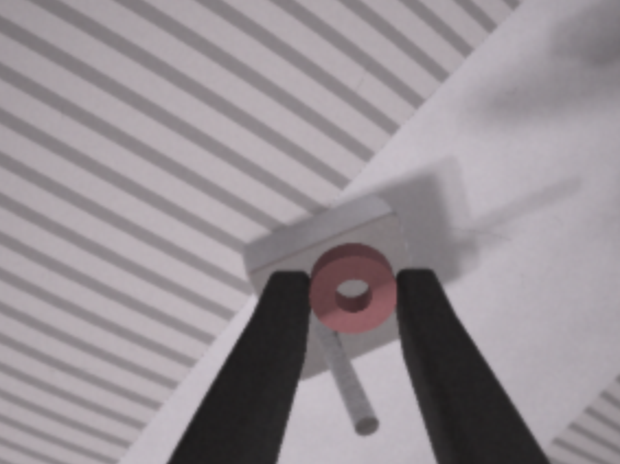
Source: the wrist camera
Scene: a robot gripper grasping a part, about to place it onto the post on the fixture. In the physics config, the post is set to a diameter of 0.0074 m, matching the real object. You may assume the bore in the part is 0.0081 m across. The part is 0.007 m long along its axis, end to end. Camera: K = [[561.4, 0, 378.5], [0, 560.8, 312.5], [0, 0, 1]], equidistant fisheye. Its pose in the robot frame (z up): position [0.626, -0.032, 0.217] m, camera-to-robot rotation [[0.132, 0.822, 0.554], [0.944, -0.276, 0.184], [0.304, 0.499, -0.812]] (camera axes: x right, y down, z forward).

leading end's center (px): [351, 280]
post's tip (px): [367, 426]
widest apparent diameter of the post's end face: 26 px
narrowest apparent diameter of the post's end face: 18 px
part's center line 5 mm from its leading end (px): [353, 291]
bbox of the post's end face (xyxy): [354, 416, 379, 436]
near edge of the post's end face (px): [362, 418]
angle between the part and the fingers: 3°
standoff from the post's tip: 5 mm
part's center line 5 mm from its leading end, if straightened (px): [357, 291]
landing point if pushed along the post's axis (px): [345, 270]
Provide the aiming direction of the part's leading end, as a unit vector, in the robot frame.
[0.04, 0.21, -0.98]
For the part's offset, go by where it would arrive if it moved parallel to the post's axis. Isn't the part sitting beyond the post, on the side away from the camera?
No
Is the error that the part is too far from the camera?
No
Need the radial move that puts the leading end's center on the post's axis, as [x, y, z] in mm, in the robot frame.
[50.5, -2.5, 0.0]
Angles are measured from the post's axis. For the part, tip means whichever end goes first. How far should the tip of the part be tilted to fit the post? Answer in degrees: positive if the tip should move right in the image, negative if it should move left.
-11°
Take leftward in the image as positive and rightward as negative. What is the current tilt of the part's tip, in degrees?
-11°
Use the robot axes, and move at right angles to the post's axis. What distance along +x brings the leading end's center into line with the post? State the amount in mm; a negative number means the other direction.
50
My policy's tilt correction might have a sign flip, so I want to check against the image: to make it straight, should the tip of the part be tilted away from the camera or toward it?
The tip should be tilted toward the camera.
